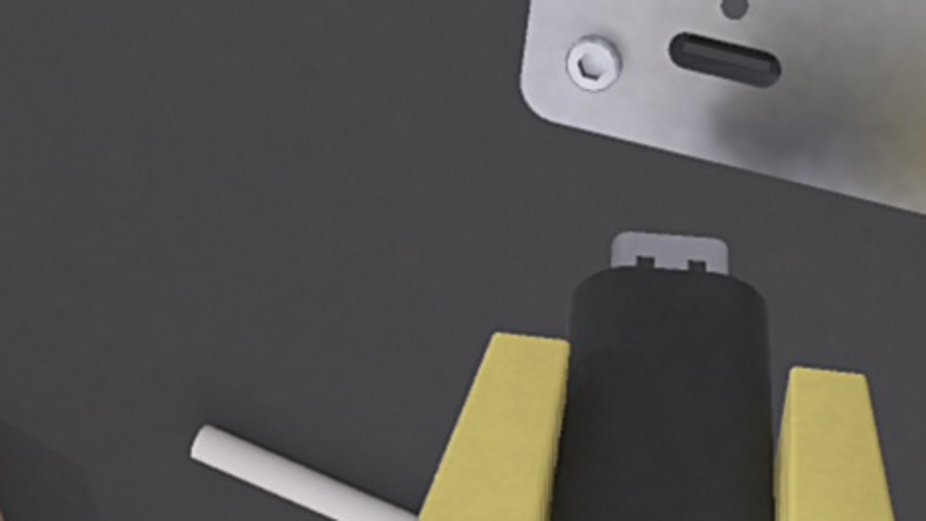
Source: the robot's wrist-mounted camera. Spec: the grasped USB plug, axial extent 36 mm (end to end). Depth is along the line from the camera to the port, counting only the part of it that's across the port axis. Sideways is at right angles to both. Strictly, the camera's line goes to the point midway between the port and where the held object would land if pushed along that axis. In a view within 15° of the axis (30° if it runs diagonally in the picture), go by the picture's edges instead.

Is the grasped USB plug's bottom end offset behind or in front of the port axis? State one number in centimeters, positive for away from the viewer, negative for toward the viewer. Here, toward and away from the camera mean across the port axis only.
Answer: 1.0
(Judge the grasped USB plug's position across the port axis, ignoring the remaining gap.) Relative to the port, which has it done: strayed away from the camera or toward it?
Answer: away
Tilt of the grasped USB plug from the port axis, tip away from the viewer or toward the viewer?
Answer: toward
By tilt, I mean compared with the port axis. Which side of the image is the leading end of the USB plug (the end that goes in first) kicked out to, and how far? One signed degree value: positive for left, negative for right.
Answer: 18°
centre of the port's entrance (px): (724, 60)
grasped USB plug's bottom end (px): (670, 246)
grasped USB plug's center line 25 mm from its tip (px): (664, 504)
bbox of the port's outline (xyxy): [668, 32, 781, 87]
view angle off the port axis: 21 degrees
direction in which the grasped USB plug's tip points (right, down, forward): [-0.01, -0.71, 0.71]
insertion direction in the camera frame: [0.19, -0.46, 0.86]
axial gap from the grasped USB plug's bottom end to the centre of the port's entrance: 1.1 cm
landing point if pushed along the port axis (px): (701, 191)
